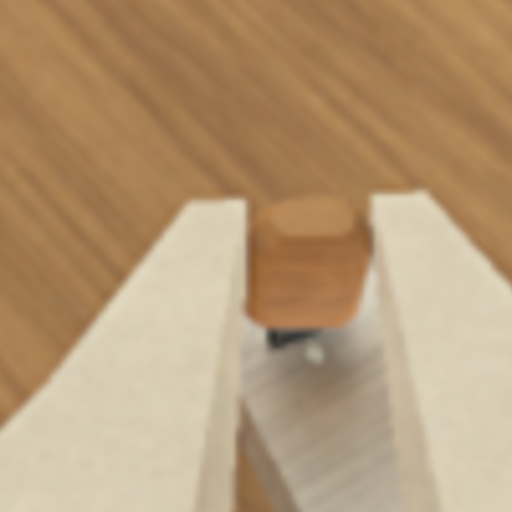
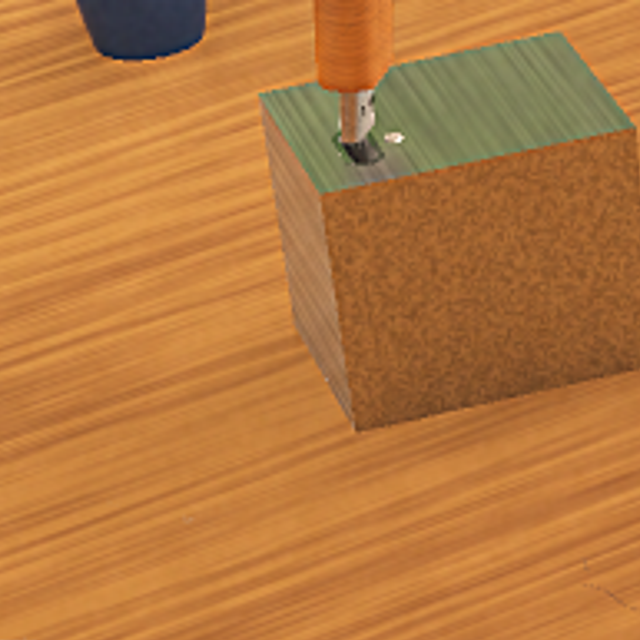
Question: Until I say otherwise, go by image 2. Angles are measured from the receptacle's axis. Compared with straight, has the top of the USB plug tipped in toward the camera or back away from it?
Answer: It has tipped 5 degrees back away from the camera.
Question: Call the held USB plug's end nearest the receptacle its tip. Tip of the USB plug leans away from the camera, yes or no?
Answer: No
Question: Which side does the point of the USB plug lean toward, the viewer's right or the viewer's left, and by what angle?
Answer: The viewer's left, 6°
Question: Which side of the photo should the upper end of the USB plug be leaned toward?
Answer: The left.
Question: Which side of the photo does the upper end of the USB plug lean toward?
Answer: The right.
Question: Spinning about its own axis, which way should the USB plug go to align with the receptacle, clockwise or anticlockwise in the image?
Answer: It should go anticlockwise.
